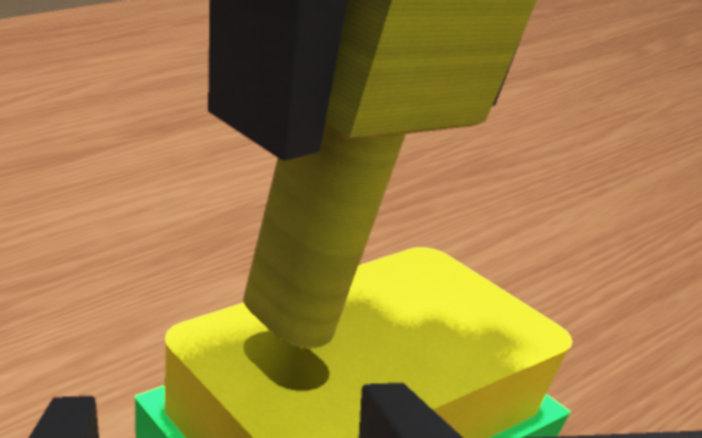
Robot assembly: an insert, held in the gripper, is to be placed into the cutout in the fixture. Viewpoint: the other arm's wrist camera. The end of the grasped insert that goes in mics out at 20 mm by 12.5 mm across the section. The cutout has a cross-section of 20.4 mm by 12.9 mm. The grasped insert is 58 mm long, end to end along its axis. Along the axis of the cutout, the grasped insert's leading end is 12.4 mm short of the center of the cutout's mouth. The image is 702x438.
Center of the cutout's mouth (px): (285, 359)
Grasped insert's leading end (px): (286, 318)
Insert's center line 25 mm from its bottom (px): (324, 191)
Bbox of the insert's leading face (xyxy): [244, 290, 330, 348]
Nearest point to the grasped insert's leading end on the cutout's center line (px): (294, 308)

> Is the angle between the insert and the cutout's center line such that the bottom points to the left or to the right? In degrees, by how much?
7 deg left

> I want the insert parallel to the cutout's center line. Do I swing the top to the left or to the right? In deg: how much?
7 deg left

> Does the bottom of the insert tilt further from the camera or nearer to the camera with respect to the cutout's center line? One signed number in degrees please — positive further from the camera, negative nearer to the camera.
-2

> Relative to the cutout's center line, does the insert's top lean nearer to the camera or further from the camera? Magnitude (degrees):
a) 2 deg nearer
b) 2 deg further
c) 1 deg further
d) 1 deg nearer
b

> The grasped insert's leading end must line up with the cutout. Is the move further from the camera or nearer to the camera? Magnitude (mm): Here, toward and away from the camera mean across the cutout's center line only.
3.6 mm further

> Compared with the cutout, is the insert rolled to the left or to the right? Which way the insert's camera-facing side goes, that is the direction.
Right
